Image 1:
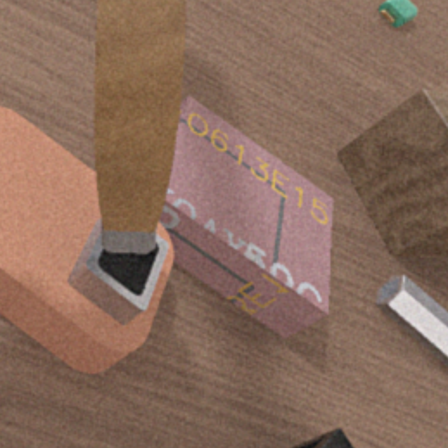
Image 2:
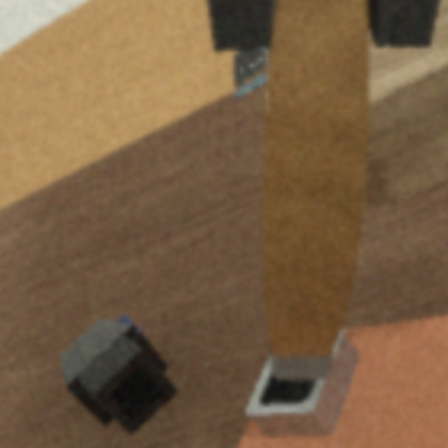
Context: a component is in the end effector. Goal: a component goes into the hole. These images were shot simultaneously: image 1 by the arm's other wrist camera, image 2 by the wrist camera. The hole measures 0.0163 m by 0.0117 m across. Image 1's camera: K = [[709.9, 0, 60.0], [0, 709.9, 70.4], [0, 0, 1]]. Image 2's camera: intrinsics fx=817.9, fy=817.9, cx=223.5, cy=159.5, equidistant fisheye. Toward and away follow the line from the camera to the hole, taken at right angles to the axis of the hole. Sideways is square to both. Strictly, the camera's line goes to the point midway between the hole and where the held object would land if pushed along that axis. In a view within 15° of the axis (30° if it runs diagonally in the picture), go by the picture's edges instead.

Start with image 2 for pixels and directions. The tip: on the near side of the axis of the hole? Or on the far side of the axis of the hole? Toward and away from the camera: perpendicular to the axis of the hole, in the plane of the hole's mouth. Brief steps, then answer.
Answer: Image 2: tip at (300, 350), hole at (295, 371)
Image 1: tip at (127, 226), hole at (129, 254)
Let g be the gap along the axis, d the offset away from image 2's camera, and s the offset to the right in image 2
s ≈ 3.2 mm
In image 2 it looks 2.6 mm out along the axis: 0.79 g + 0.62 d - 0.01 s = 2.6
In image 1 it looks -4.7 mm across the axis (down is positive): 0.91 d - 0.42 s = -4.7
Solving: g = 6.2 mm, d = -3.7 mm
So: near side
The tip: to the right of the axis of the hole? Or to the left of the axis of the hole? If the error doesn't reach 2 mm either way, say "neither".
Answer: right
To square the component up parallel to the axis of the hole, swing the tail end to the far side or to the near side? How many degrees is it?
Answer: far side, 20 deg
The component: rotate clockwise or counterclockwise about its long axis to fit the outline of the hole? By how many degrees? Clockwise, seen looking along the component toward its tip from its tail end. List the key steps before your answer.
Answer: Across its tip, its midline runs from (273, 349) to (326, 350)
Matched to the hole, that would run from (275, 343) to (325, 357)
So it's rolled about 19° counterclockwise
So: clockwise, 19 deg
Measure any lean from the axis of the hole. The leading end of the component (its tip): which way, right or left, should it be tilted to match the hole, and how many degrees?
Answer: Right, 24°
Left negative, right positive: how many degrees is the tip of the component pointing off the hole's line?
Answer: -24°
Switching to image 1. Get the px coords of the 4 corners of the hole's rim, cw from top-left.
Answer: (119, 214), (160, 244), (140, 298), (96, 265)
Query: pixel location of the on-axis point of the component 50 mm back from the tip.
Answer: (136, 32)
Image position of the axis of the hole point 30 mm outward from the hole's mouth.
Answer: (212, 184)
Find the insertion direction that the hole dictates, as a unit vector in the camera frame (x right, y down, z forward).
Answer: [-0.48, 0.62, 0.62]
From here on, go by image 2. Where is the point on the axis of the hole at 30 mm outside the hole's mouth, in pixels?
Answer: (214, 264)
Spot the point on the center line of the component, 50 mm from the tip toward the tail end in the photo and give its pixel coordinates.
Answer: (312, 129)
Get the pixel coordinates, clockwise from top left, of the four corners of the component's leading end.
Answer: (274, 322), (325, 323), (327, 379), (273, 378)
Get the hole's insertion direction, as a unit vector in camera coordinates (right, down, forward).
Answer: [0.52, 0.76, 0.39]
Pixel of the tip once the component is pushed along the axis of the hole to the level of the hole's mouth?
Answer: (315, 370)
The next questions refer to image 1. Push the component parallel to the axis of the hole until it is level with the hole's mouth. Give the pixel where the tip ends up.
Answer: (112, 240)
